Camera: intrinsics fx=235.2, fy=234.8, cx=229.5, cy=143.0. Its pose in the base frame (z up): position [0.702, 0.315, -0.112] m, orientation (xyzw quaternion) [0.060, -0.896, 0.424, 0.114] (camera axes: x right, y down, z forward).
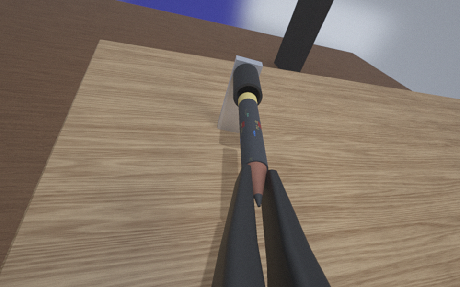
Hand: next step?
It's lined up and straight, so guide it straight in.

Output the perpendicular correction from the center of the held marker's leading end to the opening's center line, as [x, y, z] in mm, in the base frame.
[-0.8, 0.0, -0.1]

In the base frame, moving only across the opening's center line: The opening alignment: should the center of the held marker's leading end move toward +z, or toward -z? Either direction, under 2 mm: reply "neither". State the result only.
neither

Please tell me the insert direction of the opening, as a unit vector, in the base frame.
[0.00, -1.00, 0.00]

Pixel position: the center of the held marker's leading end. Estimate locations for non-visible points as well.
[247, 100]

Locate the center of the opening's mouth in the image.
[247, 97]

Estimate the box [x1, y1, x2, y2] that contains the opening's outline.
[236, 86, 259, 106]

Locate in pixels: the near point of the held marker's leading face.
[246, 93]

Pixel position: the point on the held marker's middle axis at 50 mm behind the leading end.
[251, 137]

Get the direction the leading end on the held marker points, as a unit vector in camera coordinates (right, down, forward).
[0.00, -0.63, 0.78]

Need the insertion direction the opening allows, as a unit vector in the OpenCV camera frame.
[0.01, -0.63, 0.77]

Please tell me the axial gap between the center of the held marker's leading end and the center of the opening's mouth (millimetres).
6 mm
